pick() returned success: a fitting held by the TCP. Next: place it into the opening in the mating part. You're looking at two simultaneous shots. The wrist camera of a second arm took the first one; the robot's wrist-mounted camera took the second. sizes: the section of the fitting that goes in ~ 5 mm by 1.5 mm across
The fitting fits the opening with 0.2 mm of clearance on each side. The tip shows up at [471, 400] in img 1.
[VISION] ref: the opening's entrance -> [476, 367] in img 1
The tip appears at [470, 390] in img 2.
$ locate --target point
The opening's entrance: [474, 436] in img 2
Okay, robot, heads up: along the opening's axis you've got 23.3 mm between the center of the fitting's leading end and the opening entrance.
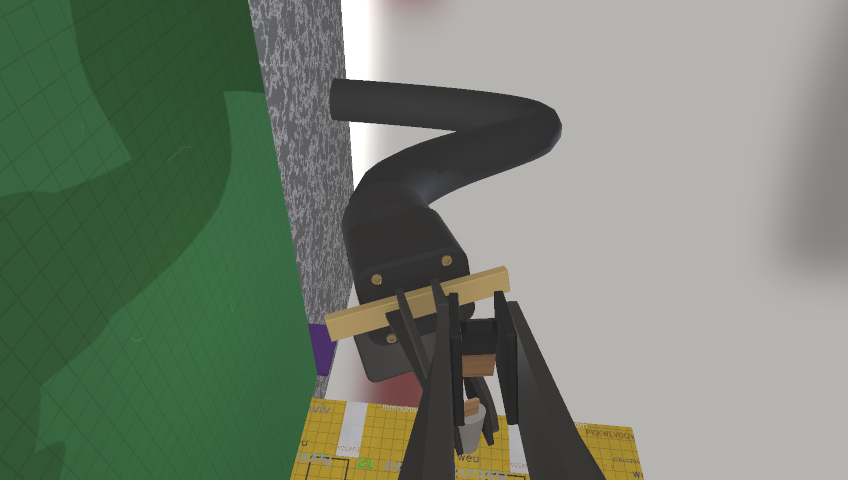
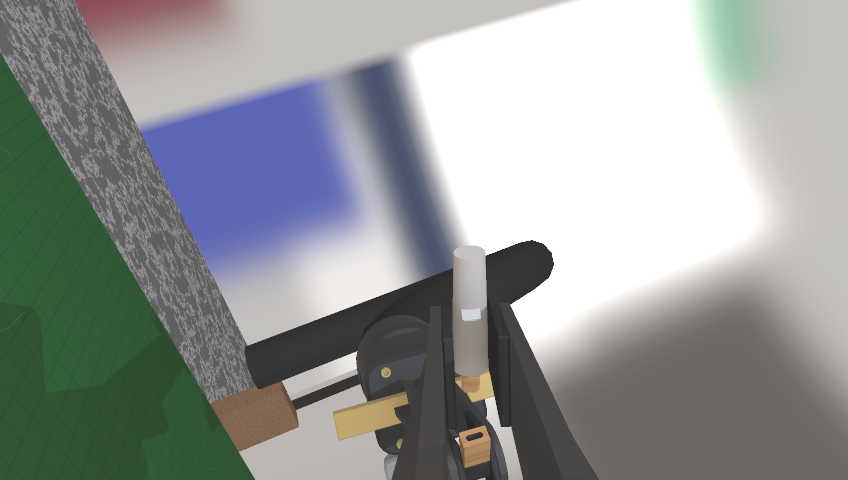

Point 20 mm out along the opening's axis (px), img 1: [474, 394]
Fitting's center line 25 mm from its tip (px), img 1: [470, 426]
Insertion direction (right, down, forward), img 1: [-0.05, -0.60, -0.80]
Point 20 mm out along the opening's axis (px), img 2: [474, 398]
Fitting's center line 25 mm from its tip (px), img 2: [470, 331]
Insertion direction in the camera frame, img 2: [0.06, 0.77, 0.64]
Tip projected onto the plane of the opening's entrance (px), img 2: [471, 435]
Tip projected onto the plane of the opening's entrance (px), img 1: [473, 369]
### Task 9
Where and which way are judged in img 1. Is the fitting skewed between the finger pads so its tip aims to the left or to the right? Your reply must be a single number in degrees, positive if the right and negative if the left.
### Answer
0
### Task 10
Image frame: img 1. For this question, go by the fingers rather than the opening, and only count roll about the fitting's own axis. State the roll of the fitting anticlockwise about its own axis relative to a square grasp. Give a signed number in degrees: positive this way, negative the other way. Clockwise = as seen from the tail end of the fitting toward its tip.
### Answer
0
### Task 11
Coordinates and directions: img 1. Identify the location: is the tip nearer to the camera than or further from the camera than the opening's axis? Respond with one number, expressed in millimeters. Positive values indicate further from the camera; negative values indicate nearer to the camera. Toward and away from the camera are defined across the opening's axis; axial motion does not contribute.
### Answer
-0.8
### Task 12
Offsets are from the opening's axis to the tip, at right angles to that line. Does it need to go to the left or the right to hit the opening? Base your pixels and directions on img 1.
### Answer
right
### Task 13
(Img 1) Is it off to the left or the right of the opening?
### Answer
left
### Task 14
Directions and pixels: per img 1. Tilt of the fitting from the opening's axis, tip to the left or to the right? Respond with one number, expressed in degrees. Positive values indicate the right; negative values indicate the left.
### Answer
0
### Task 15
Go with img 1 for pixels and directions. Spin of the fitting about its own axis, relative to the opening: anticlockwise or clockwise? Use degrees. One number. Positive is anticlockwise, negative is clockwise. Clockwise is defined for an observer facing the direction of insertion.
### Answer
-15
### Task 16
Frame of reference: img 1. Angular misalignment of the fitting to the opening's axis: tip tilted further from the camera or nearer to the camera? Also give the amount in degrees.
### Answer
0°
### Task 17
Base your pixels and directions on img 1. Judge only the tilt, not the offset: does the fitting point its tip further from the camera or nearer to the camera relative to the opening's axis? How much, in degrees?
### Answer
0°
